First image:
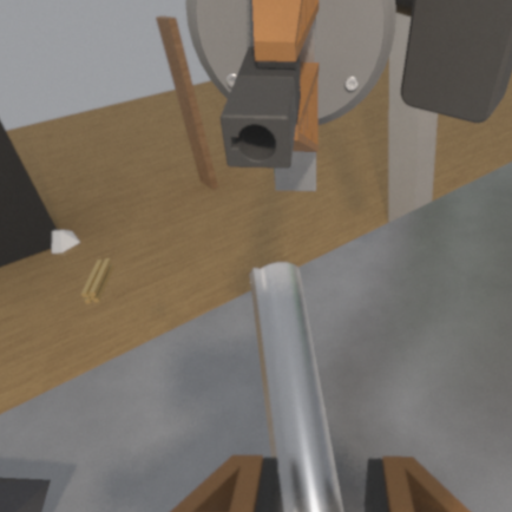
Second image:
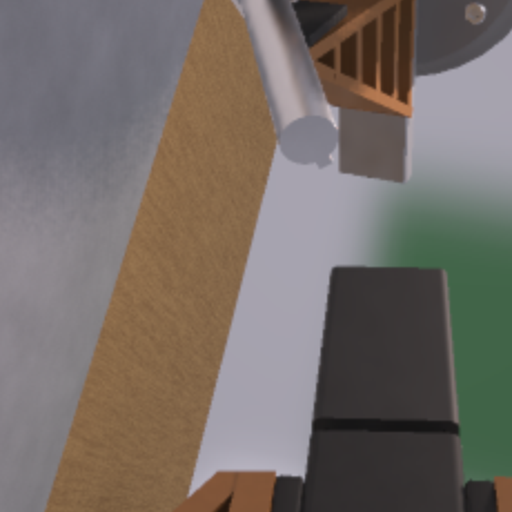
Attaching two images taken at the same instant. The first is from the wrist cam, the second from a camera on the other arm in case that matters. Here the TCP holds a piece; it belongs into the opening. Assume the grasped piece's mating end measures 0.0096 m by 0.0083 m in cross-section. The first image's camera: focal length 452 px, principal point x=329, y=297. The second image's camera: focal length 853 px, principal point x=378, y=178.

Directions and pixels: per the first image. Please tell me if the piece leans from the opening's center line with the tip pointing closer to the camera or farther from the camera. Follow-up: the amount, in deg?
Closer, 13°
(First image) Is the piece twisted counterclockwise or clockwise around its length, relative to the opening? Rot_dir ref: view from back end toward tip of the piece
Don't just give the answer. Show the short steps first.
Across its tip, its midline runs from x=254, y=271 to x=300, y=277
Matched to the opening, that would run from x=253, y=277 to x=303, y=271
So it's rolled about 26° clockwise
=> Clockwise
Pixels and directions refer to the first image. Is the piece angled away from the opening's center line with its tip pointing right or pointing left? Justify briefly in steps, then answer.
Tip at x=278, y=274
30 mm back along its center line: x=302, y=432
If it were straight, that would be at x=261, y=414
The difference has a component of 48.3 px right
At about 6.54 px/mm, that's 48.3 / 6.54 = 7.4 mm
Its back end leans asin(7.4 / 30) = 14° that way, so its tip points left
=> Left
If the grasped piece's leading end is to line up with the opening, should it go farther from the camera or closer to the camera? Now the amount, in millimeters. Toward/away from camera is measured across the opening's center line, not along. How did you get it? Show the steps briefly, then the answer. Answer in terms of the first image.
The first image: tip at x=278, y=274, opening at x=256, y=143
The second image: tip at x=309, y=140, opening at x=387, y=321
Let g be the gap along the axis, d the offset away from the first image's camera, and s the offset to the right in the first image
s ≈ 8.9 mm
In the first image it looks 21.8 mm out along the axis: 0.46 g + 0.88 d - 0.08 s = 21.8
In the second image it looks 24.1 mm out along the axis: 0.62 g - 0.17 d + 0.77 s = 24.1
Solving: g = 30.5 mm, d = 9.7 mm
=> Closer, 9.7 mm
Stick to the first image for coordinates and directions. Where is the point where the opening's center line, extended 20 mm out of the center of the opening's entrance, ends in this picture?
x=244, y=192
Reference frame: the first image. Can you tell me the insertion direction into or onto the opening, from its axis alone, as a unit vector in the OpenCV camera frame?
[0.00, -0.71, 0.71]
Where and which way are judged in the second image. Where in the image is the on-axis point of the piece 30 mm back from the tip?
x=274, y=30
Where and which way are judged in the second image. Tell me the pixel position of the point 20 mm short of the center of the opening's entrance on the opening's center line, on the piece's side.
x=389, y=224
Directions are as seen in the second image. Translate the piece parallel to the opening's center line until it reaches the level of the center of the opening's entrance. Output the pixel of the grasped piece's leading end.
x=282, y=268
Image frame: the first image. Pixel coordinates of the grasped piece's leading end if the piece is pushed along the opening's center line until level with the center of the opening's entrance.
x=288, y=188
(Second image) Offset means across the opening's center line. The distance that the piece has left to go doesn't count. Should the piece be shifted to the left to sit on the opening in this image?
No
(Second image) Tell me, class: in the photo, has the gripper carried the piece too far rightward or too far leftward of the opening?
It has carried it too far leftward.
